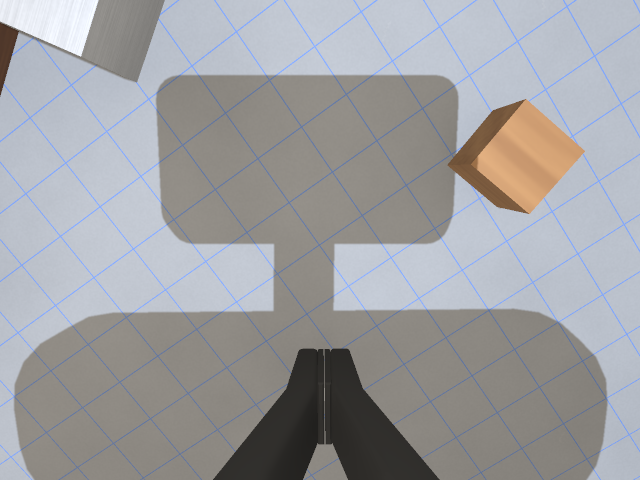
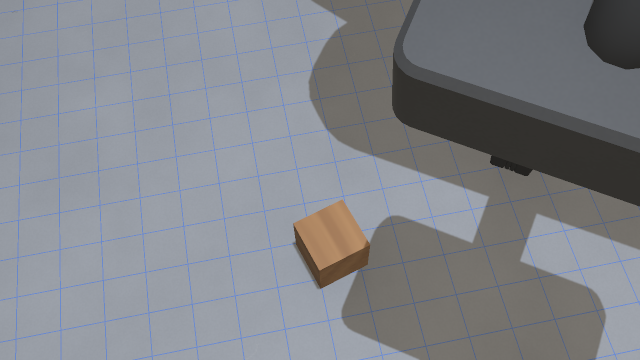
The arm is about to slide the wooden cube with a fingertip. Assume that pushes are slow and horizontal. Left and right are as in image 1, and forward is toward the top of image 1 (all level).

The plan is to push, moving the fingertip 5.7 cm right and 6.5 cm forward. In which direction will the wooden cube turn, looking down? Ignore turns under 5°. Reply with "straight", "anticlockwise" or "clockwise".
anticlockwise

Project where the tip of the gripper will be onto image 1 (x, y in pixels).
[526, 164]

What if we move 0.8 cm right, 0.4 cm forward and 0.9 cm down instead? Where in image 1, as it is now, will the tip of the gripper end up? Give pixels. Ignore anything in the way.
[349, 352]

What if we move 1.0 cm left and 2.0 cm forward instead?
[290, 314]

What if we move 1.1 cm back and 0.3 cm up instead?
[324, 414]

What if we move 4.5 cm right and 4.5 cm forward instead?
[479, 232]

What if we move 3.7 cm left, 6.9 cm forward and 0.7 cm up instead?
[186, 147]
